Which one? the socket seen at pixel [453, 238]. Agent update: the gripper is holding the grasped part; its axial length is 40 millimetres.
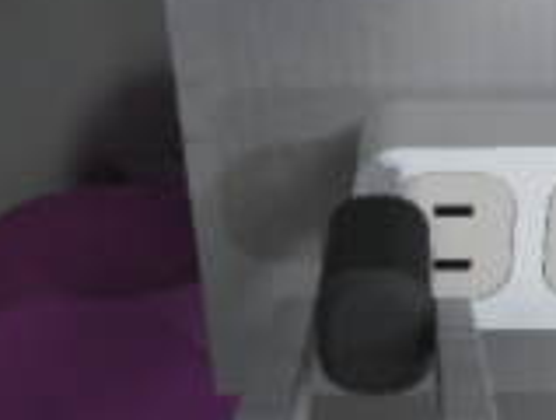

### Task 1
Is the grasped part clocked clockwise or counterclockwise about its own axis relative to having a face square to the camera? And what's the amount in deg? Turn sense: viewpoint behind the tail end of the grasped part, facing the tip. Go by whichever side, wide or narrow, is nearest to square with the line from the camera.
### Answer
counterclockwise, 4 degrees
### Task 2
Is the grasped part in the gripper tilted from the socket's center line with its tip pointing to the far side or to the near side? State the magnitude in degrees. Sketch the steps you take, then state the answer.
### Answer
If it were straight, the grasped part would be seen about 31° from end-on
It's seen about 30° from end-on
Its tail end leans 31 - 30 = 1° to the near side, so its tip points to the far side
Final answer: far side, 1 degree
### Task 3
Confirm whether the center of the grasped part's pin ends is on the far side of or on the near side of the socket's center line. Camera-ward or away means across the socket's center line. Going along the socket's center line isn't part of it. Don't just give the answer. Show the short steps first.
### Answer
Tip at (383,198), socket at (453,238)
Gap along the axis ≈ 7.0 mm
Pushed straight in, it lands at (384,180)
Its miss has a component of 60.6 px to the near side
Scale that way ≈ 4.36 px/mm
Offset = 60.6 / 4.36 = 13.9 mm
Final answer: near side
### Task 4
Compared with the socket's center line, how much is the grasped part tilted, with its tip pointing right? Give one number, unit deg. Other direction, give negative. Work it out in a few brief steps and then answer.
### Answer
Tip at (383,198)
30 mm back along its center line: (376,298)
If it were straight, that would be at (378,299)
The difference has a component of 1.8 px left
At about 6.58 px/mm, that's 1.8 / 6.58 = 0.3 mm
Its tail end leans asin(0.3 / 30) = 1° that way, so its tip points right
Final answer: +1
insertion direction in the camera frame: [-0.01, -0.42, 0.91]
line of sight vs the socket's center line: 33 degrees
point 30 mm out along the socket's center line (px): (462,338)
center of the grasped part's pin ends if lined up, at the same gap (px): (455,258)
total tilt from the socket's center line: 1 degree
